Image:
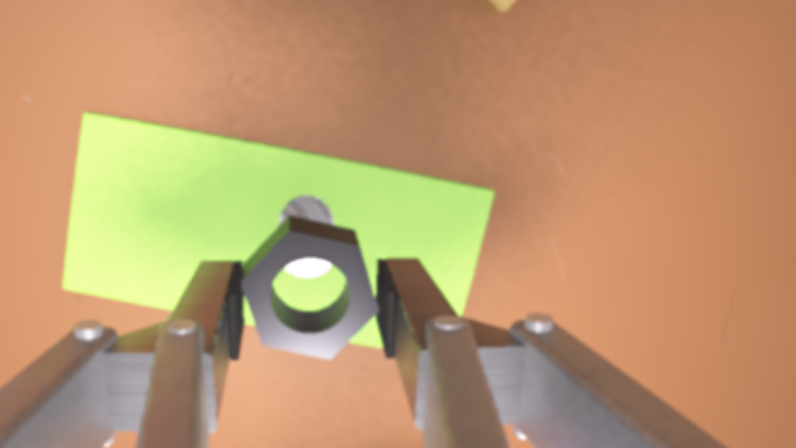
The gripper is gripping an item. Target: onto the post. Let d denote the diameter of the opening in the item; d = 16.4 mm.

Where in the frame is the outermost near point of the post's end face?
(306, 222)

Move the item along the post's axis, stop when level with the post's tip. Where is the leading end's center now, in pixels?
(307, 244)

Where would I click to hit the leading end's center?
(309, 276)

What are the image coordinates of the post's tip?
(308, 249)

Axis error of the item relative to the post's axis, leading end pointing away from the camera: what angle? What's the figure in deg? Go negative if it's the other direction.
0

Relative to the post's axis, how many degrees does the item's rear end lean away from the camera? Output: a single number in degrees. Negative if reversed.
0

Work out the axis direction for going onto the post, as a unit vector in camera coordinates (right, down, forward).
[0.00, -0.28, 0.96]

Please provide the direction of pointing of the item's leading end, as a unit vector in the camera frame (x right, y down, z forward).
[0.00, -0.28, 0.96]

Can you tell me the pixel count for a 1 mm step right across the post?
3.9
